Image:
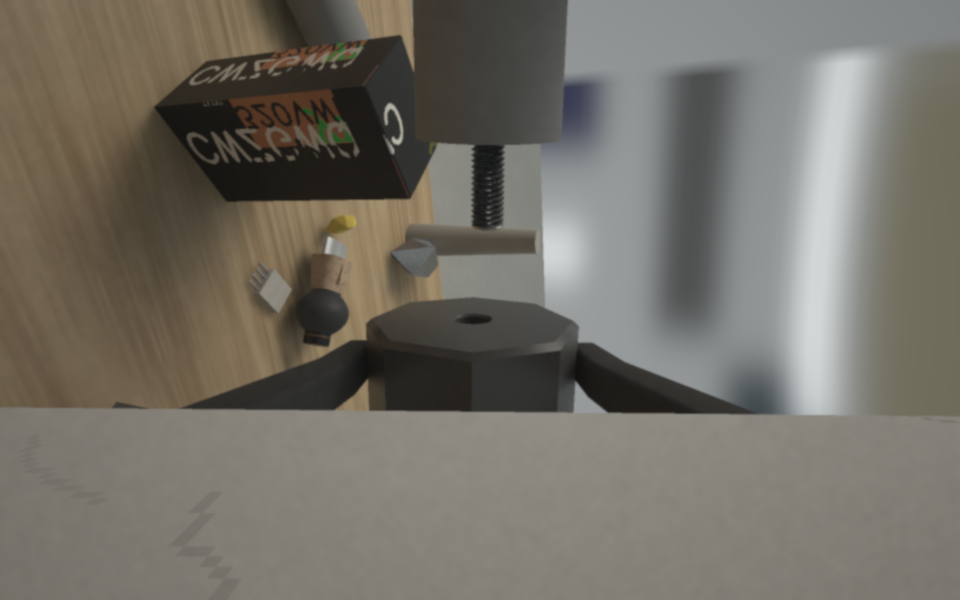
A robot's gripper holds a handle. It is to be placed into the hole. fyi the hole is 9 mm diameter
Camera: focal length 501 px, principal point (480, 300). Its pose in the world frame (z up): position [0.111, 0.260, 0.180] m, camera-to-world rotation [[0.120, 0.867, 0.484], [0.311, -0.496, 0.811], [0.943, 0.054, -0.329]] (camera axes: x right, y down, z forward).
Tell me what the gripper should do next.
Tilt the handle's rear end 10° farther from the camera, pivoting on its leading end. Move the handle 3.2 mm left and 0.7 mm farther from the camera. Then slide it straight in.

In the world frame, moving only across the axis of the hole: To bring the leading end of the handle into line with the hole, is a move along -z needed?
Yes

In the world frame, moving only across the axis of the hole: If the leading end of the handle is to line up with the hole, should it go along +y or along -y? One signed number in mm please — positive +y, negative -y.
-0.4

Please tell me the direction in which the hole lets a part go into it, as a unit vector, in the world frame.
[0.95, -0.30, -0.04]

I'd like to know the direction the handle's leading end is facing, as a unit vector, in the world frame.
[0.99, -0.15, -0.08]

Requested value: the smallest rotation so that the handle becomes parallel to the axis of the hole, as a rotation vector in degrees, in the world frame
[-1, -2, -9]
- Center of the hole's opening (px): (472, 318)
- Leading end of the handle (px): (487, 226)
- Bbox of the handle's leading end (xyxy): [471, 222, 503, 230]
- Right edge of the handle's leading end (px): (503, 226)
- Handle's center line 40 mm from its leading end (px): (489, 39)
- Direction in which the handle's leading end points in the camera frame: [-0.01, 0.92, 0.39]
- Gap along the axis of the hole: 23.1 mm
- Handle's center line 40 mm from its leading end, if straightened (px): (490, 45)
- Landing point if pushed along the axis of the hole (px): (485, 319)
